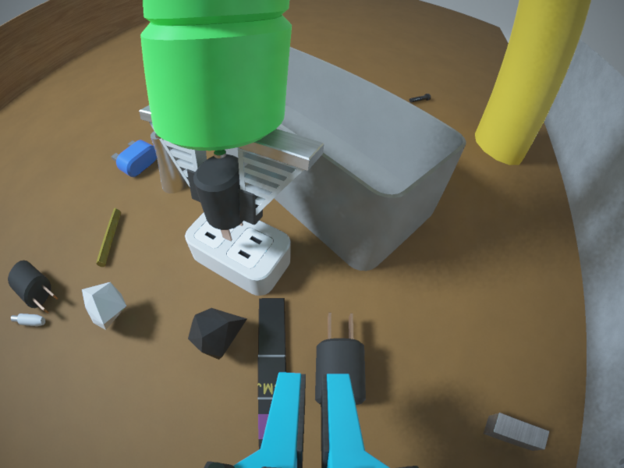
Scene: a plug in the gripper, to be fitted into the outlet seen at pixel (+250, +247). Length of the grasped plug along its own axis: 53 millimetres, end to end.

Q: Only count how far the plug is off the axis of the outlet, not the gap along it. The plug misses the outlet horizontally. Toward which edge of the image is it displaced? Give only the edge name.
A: left
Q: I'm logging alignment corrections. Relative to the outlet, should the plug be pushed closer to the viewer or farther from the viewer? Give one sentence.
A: It should be pushed closer to the viewer.
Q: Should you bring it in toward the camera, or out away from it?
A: In toward the camera
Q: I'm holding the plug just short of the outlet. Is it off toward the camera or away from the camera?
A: It's off away from the camera.
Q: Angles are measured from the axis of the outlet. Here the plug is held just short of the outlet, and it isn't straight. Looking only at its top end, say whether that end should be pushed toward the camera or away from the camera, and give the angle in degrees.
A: Away from the camera, 1.8°
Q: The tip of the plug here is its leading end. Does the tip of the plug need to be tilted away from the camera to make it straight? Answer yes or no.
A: no
